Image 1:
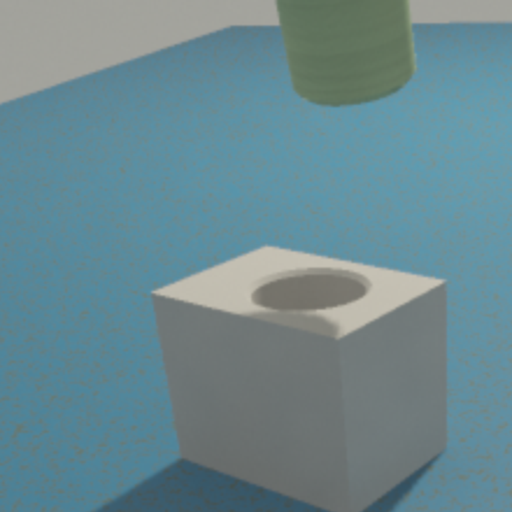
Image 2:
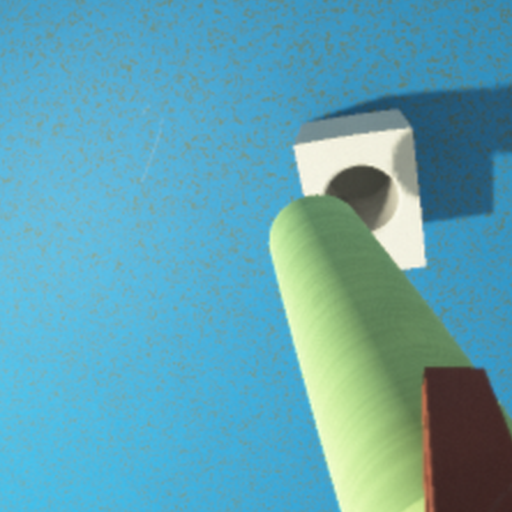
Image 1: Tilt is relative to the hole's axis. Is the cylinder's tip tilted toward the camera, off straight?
No.
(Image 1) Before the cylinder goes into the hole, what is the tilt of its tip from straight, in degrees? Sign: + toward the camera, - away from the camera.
-10°
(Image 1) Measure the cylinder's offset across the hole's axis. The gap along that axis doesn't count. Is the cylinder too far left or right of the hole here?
right
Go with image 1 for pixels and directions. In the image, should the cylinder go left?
Yes
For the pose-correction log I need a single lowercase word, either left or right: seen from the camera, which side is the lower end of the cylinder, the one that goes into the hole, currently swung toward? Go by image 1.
right
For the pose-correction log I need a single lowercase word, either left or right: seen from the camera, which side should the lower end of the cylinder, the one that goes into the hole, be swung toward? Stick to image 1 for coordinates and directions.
left
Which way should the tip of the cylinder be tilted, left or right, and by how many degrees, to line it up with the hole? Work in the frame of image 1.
Left, 6 degrees
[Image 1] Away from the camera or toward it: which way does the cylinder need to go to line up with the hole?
toward
